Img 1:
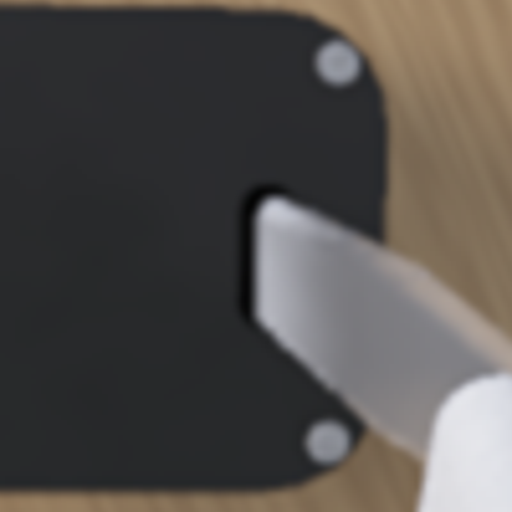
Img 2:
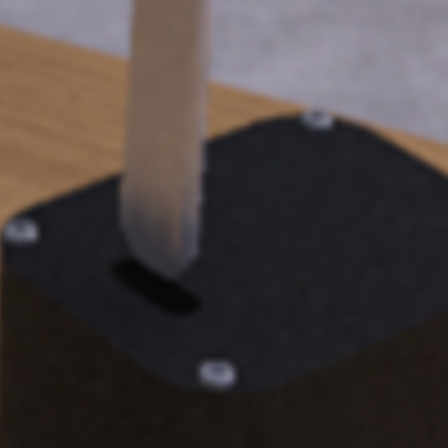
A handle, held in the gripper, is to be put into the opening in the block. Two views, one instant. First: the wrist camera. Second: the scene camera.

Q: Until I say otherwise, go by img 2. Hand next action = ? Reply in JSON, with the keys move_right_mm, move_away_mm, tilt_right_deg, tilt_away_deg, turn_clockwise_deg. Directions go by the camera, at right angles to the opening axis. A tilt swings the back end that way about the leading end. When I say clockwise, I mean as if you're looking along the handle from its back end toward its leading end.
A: {"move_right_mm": 0.0, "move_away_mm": 0.0, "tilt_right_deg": 0, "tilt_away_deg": 0, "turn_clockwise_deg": 0}
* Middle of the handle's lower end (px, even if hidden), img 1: x=272, y=260
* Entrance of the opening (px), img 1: x=266, y=256
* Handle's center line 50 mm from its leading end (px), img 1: x=372, y=331
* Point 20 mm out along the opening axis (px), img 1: x=299, y=279
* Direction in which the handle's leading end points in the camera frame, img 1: [0.00, -0.22, 0.97]
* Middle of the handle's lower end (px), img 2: x=156, y=263
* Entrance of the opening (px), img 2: x=154, y=286
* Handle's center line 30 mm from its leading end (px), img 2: x=169, y=53
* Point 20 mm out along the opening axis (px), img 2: x=163, y=149
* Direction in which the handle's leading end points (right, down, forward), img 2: [-0.03, 0.89, 0.46]
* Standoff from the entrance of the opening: 4 mm
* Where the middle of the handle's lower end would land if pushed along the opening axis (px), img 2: x=154, y=286
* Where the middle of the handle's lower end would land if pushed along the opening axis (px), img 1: x=266, y=256
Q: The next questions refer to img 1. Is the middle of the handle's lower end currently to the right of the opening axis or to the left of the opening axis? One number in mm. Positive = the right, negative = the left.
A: 0
